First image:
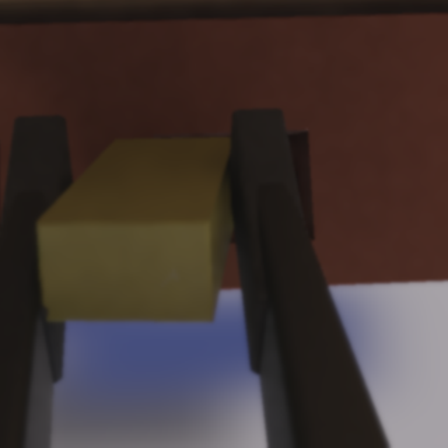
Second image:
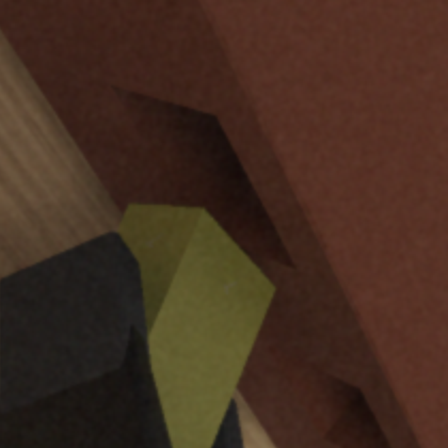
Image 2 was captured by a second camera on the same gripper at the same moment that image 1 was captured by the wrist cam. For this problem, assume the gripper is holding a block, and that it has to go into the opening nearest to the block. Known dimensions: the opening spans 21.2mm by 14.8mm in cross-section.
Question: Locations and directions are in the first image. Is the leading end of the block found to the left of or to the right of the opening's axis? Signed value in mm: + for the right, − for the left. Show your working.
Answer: Tip at [176, 172], opening at [233, 187]
Gap along the axis ≈ 2.6 mm
Pushed straight in, it lands at [175, 172]
Its miss has a component of 58.0 px to the left
Scale that way ≈ 7.4 px/mm
Offset = 58.0 / 7.4 = 7.8 mm
Final answer: -7.8
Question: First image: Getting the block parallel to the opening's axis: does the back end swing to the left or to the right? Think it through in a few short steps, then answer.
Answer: Tip at [176, 172]
30 mm back along its center line: [137, 247]
If it were straight, that would be at [189, 167]
The difference has a component of 51.2 px to the left
At about 10.2 px/mm, that's 51.2 / 10.2 = 5.0 mm
Its back end leans asin(5.0 / 30) = 10° that way, so its tip points to the right
Final answer: right
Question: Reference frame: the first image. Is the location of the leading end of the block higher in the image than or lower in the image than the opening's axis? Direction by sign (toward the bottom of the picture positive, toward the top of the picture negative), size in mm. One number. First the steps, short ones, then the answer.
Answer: Tip at [176, 172], opening at [233, 187]
Gap along the axis ≈ 2.6 mm
Pushed straight in, it lands at [175, 172]
Its miss has a component of 14.3 px toward the top of the picture
Scale that way ≈ 7.52 px/mm
Offset = 14.3 / 7.52 = 1.9 mm
Final answer: -1.9
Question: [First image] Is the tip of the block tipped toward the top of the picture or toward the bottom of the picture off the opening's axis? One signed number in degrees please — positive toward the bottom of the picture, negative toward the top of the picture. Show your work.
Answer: Tip at [176, 172]
30 mm back along its center line: [137, 247]
If it were straight, that would be at [189, 167]
The difference has a component of 79.5 px toward the bottom of the picture
At about 10.41 px/mm, that's 79.5 / 10.41 = 7.6 mm
Its back end leans asin(7.6 / 30) = 15° that way, so its tip points toward the top of the picture
Final answer: -15
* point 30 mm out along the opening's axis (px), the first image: [265, 187]
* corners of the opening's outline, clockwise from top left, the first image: [153, 134], [308, 129], [314, 240], [156, 246]
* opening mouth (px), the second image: [205, 179]
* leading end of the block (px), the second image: [205, 244]
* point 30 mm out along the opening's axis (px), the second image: [0, 407]
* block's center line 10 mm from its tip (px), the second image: [168, 329]
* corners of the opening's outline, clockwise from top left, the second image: [110, 85], [215, 115], [297, 270], [197, 230]
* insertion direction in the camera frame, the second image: [0.66, -0.74, 0.16]
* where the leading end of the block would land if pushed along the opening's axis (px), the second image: [220, 226]
